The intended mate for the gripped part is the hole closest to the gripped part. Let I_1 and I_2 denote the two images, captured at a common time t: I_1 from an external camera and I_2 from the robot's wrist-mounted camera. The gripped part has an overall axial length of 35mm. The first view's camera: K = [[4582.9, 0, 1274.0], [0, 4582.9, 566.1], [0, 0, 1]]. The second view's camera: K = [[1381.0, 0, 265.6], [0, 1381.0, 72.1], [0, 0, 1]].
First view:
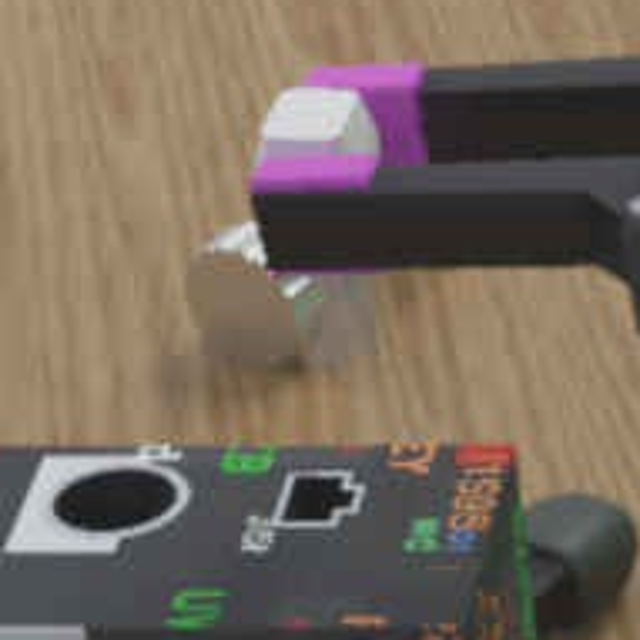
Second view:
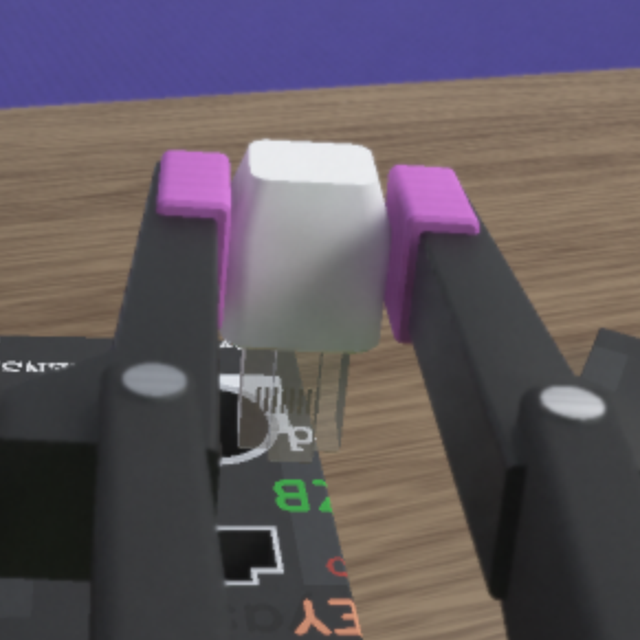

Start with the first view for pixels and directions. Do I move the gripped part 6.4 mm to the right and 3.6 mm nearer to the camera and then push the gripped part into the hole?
Not yet. That move goes the wrong way. Twist the gripped part 4.5° anticlockwise, as seen from its top. Shift the gripped part 6.4 mm to the left and 3.6 mm nearer to the camera. Then push it straight in.

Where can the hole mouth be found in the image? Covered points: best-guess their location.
[312, 499]

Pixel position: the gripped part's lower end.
[341, 344]

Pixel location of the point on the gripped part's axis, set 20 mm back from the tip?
[323, 213]

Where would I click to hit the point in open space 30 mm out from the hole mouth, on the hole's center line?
[286, 304]

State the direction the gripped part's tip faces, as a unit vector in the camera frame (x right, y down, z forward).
[0.00, 0.83, 0.56]

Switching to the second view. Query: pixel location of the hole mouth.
[226, 549]

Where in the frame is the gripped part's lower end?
[287, 433]

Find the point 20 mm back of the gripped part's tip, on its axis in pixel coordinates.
[301, 281]

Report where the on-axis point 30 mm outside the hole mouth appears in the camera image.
[247, 341]

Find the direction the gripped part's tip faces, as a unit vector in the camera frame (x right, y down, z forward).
[-0.07, 0.93, 0.35]

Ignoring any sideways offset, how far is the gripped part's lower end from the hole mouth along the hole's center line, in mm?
21.1 mm

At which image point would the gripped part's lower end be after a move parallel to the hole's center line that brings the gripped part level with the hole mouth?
[270, 579]

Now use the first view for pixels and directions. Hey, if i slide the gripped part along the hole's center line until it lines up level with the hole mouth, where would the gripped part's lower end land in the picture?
[358, 480]

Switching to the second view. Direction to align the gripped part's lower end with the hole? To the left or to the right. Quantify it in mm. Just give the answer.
5.8 mm left

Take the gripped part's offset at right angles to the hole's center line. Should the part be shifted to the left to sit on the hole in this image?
Yes
